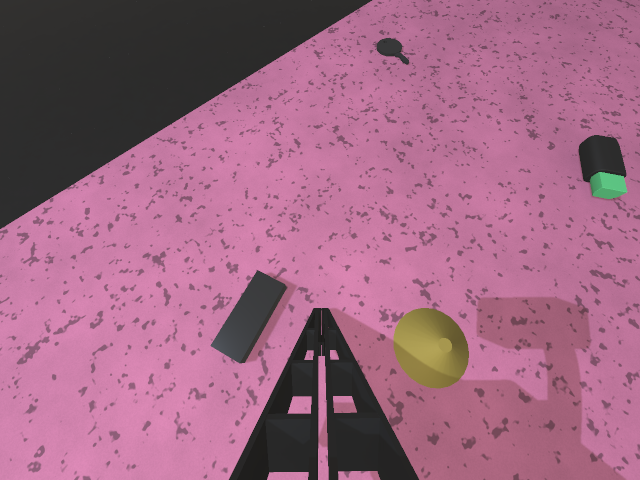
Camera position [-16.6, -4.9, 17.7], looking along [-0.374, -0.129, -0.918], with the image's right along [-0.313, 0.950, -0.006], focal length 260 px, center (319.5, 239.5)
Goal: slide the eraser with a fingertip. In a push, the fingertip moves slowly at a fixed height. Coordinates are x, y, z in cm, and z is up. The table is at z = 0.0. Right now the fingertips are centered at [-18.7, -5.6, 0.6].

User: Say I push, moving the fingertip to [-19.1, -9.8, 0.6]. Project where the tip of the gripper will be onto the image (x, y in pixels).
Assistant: [263, 287]

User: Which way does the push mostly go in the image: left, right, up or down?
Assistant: left

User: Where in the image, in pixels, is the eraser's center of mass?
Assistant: [251, 314]

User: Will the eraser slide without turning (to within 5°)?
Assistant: No

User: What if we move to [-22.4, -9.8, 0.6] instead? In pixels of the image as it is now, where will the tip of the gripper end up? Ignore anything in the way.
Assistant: [281, 243]

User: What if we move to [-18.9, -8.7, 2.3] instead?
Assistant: [272, 289]

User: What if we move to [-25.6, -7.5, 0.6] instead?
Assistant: [325, 214]
